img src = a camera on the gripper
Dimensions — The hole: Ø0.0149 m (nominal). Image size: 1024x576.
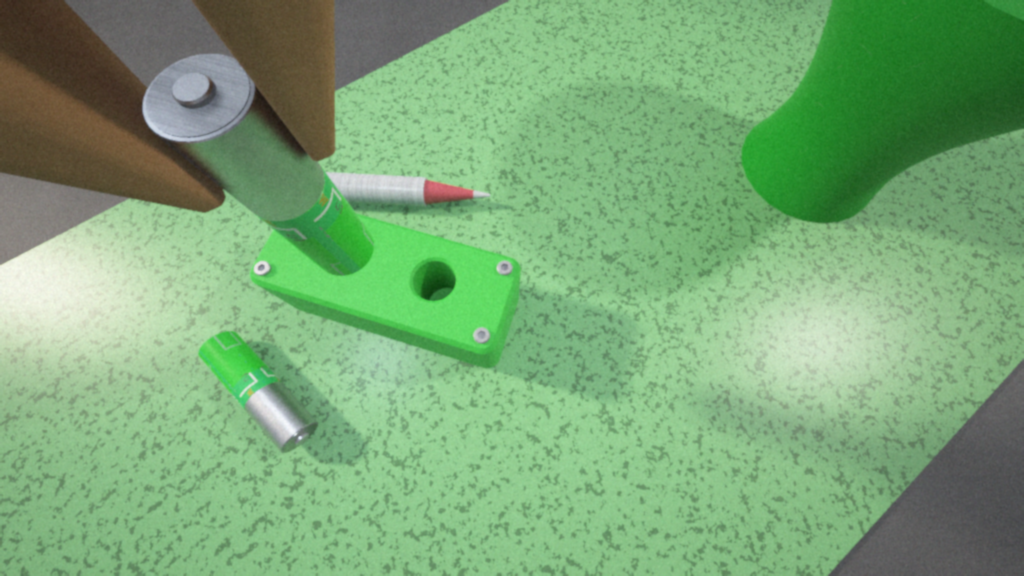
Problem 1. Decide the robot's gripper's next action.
Tilt the gripped battery's top 2.1° up in the image, pivoting on its leading end. Move the gripped battery 14.4 mm right and 7.3 mm up in the image. Then slide it straight in.

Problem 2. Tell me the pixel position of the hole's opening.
(434, 279)

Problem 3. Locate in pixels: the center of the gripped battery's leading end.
(345, 249)

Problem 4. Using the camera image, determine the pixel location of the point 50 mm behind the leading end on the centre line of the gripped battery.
(198, 94)

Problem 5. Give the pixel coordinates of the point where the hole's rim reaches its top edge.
(435, 259)

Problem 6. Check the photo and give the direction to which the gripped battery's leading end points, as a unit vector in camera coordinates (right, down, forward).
[-0.01, 0.31, 0.95]

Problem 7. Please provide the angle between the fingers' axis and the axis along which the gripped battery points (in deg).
2.1°

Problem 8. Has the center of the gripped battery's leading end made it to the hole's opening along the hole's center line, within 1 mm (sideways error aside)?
no

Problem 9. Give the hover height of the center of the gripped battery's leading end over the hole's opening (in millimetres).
39.6 mm

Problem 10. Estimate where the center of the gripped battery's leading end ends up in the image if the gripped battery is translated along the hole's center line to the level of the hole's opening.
(389, 299)

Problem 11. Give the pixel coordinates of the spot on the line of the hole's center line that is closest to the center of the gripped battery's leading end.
(406, 222)
